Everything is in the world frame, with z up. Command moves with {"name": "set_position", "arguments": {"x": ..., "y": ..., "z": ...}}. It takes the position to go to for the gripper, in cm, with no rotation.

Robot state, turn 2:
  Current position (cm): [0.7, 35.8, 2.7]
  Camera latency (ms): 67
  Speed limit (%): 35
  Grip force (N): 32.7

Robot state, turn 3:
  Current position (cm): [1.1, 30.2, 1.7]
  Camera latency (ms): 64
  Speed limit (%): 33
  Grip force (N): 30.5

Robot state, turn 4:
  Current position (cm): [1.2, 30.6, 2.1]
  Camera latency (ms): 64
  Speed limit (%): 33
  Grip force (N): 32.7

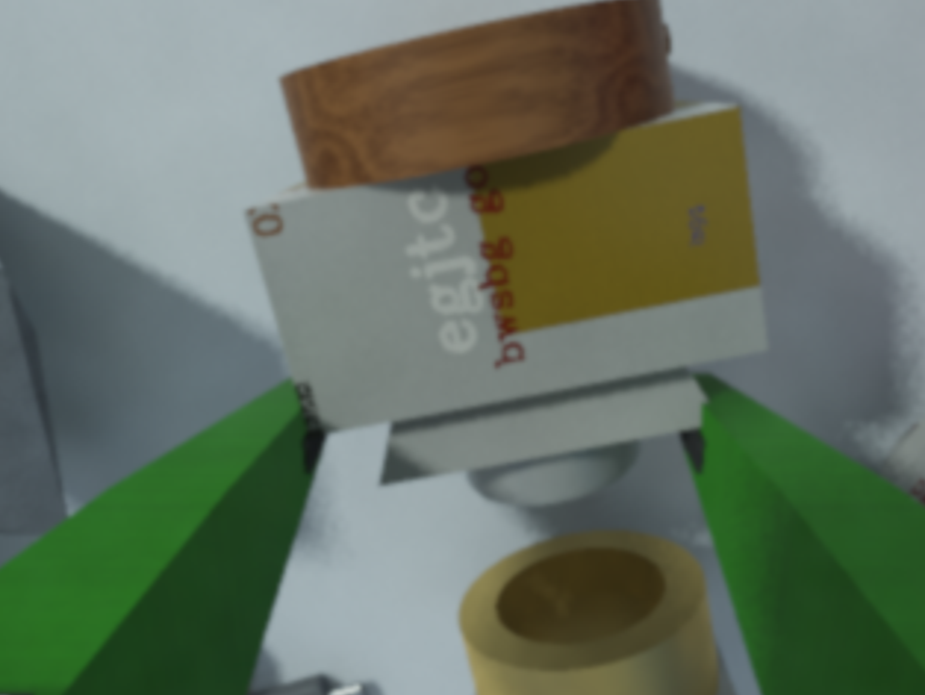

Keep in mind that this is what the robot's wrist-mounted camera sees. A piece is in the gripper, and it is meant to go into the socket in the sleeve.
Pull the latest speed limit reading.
33%
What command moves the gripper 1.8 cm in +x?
{"name": "set_position", "arguments": {"x": 3.0, "y": 30.6, "z": 2.1}}
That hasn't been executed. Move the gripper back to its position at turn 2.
{"name": "set_position", "arguments": {"x": 0.7, "y": 35.8, "z": 2.7}}
